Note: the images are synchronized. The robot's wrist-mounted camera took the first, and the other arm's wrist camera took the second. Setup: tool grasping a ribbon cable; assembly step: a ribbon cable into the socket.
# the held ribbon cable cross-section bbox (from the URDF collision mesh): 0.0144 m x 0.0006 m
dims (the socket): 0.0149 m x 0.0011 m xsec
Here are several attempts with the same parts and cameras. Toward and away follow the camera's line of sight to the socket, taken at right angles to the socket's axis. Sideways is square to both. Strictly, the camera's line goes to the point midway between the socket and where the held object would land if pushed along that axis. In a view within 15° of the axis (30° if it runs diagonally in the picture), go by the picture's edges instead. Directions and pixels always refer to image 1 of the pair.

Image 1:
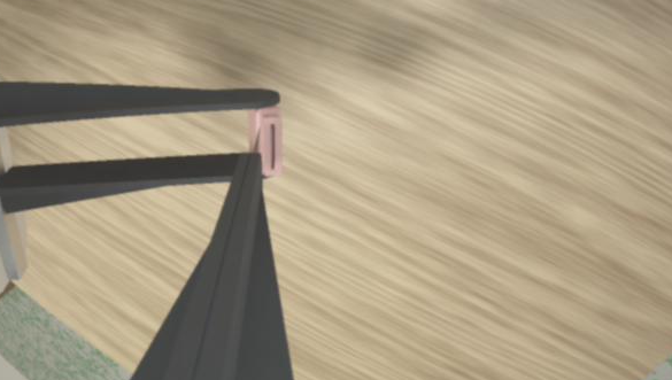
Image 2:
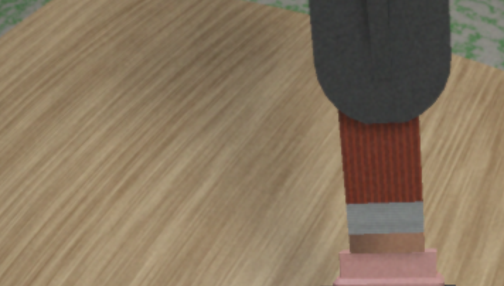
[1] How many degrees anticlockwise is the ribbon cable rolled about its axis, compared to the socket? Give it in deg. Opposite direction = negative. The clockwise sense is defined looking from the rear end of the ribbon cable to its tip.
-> -1
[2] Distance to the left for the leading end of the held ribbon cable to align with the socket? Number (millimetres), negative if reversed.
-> -3.7
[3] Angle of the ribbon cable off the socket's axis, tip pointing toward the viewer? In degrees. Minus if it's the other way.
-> -7
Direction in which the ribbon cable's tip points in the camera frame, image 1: [0.05, -0.37, 0.93]

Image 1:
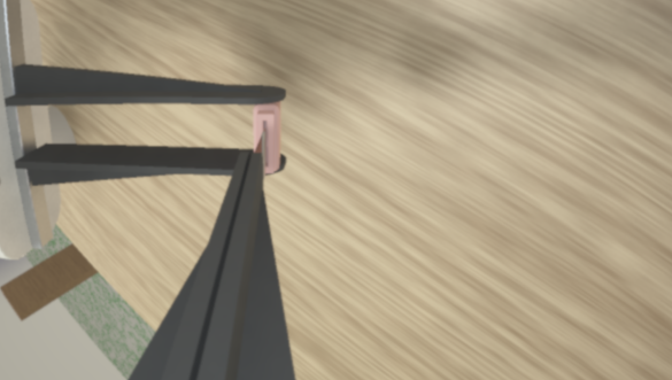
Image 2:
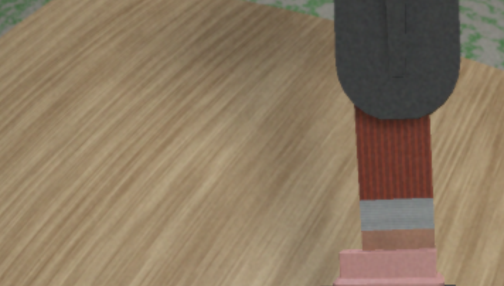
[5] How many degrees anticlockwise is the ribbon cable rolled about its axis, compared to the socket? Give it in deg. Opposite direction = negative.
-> 0
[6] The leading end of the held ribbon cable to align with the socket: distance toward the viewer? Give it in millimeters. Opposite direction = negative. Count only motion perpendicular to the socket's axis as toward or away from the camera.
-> 2.0
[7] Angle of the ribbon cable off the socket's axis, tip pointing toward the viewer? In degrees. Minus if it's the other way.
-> -1
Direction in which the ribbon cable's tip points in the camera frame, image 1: [0.10, -0.35, 0.93]

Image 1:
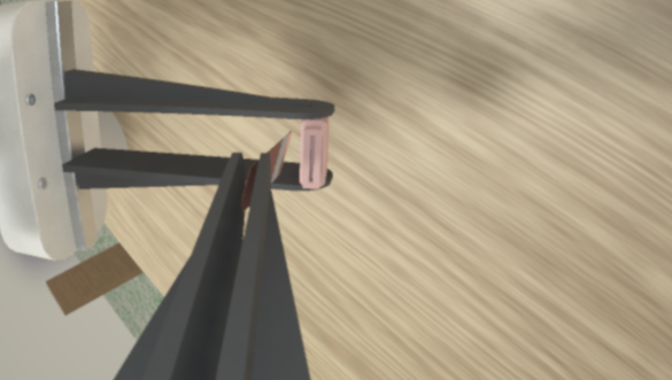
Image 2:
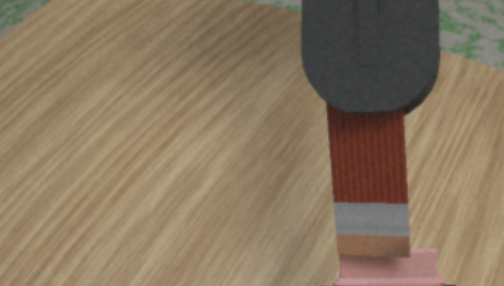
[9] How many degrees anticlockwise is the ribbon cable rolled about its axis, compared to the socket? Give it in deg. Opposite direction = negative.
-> -15
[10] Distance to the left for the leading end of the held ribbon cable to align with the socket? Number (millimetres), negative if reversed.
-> -8.5
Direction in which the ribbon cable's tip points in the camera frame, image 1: [0.30, -0.33, 0.90]

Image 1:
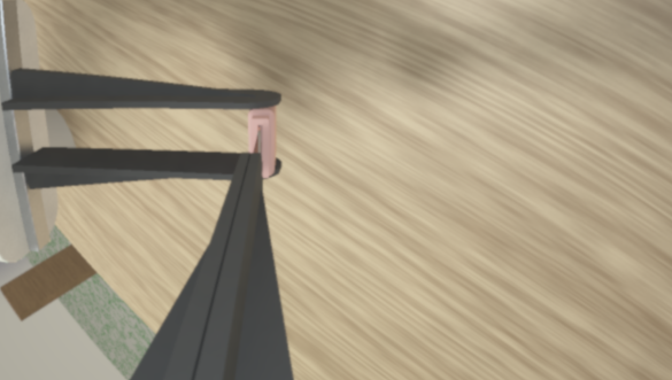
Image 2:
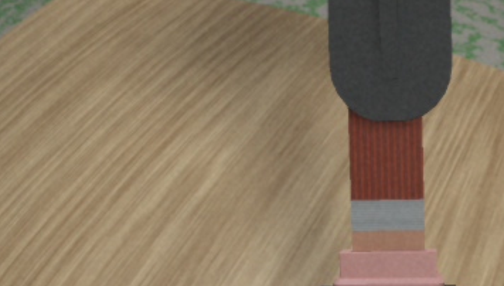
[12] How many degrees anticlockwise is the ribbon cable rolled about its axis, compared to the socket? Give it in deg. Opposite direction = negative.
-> 0
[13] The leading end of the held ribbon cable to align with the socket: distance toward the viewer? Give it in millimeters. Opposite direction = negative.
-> 0.0
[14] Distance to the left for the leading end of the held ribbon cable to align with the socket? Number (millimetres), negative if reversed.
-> 0.0
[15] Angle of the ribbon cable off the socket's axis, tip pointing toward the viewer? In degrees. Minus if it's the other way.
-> 0
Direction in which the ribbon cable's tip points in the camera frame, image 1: [0.05, -0.37, 0.93]

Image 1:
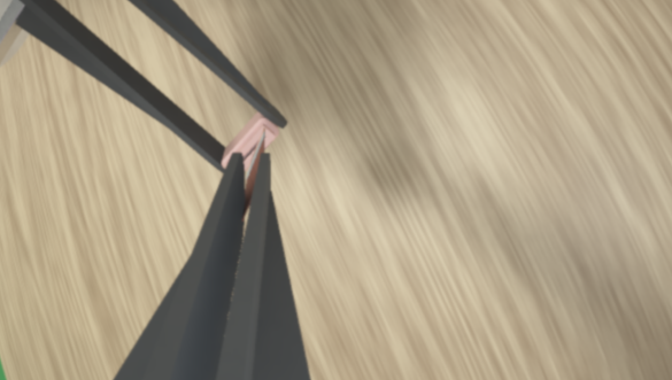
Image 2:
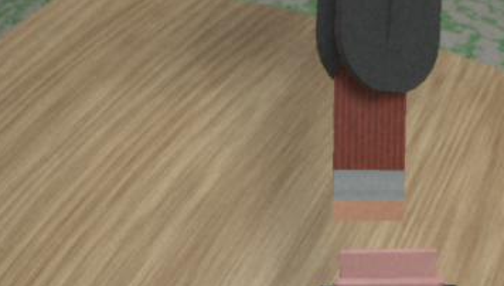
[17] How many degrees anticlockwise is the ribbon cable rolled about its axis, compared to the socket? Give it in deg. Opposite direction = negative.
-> 20
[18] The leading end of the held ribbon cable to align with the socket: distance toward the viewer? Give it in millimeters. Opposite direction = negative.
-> -3.2
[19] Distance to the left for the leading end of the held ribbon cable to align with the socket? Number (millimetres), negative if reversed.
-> 2.0
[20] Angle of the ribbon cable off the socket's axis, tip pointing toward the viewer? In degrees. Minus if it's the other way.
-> 2
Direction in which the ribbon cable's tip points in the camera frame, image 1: [0.00, -0.37, 0.93]

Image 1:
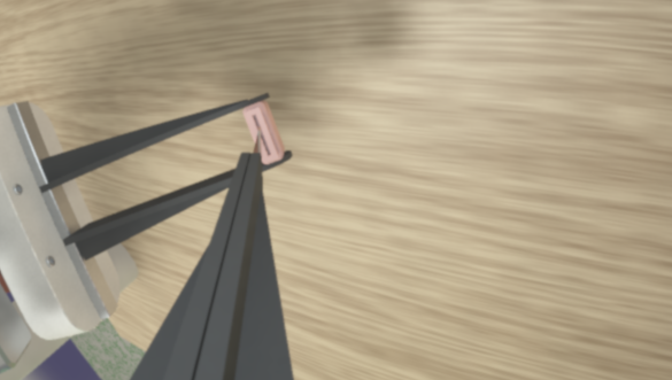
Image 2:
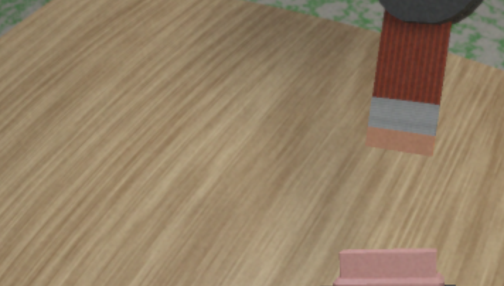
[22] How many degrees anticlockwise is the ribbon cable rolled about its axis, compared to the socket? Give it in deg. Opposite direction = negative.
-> -21
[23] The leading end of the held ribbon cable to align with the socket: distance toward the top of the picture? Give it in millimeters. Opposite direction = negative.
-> 2.2
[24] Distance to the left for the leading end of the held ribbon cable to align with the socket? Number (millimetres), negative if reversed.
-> 0.9
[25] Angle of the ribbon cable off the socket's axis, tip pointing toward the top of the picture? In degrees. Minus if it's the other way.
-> 10
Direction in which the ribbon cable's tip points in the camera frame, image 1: [0.05, -0.37, 0.93]
